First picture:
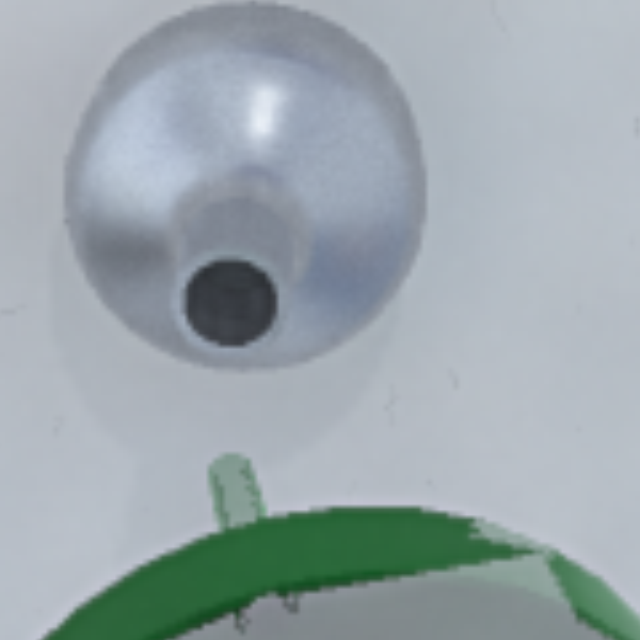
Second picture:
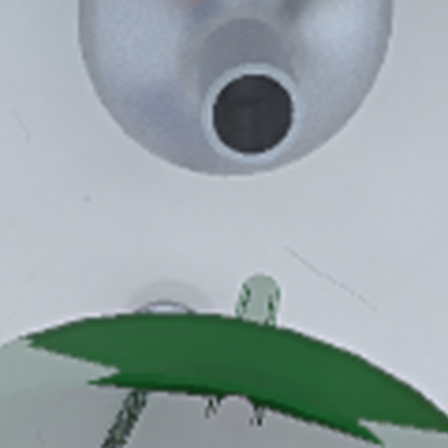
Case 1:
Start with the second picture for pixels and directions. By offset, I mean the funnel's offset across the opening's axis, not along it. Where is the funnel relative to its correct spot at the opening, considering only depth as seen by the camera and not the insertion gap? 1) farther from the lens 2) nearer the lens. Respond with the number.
1

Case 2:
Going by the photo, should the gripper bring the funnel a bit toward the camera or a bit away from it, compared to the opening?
A bit toward the camera, 1 mm.

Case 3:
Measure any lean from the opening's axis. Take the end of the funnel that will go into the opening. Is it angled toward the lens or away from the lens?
Away from the lens

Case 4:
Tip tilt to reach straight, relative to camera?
3° toward the camera.

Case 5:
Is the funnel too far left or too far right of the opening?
left

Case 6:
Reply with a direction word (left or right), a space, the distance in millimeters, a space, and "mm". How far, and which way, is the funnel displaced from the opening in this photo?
left 3 mm

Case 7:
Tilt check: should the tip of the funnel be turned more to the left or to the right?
left

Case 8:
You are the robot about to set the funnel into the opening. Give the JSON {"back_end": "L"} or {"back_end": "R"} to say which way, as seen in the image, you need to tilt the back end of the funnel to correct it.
{"back_end": "R"}

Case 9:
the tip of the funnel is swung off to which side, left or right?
right
